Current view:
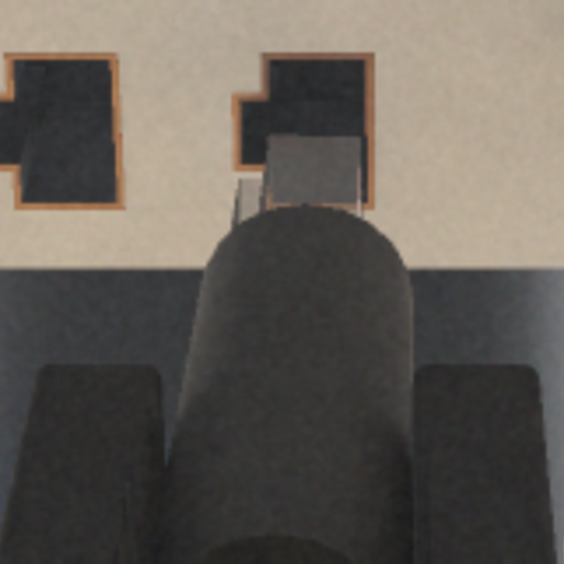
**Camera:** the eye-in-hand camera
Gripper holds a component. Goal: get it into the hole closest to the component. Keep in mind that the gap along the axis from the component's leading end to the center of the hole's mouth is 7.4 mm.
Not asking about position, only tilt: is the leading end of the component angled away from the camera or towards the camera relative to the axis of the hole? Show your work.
Leading end at (316, 209)
30 mm back along its center line: (296, 426)
If it were straight, that would be at (301, 483)
The difference has a component of 53.8 px towards the camera
At about 13.65 px/mm, that's 53.8 / 13.65 = 3.9 mm
Its rear end leans asin(3.9 / 30) = 7° that way, so its leading end points away from the camera
Final answer: away

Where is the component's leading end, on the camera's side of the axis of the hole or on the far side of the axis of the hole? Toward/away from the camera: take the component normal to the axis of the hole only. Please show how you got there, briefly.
Leading end at (316, 209), hole at (318, 132)
Gap along the axis ≈ 7.4 mm
Pushed straight in, it lands at (318, 154)
Its miss has a component of 22.5 px away from the camera
Scale that way ≈ 11.6 px/mm
Offset = 22.5 / 11.6 = 1.9 mm
Final answer: far side

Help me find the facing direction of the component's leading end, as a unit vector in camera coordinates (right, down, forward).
[0.01, -0.24, 0.97]

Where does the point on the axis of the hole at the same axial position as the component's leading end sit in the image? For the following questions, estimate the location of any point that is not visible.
(315, 186)

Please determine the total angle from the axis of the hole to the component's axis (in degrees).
8
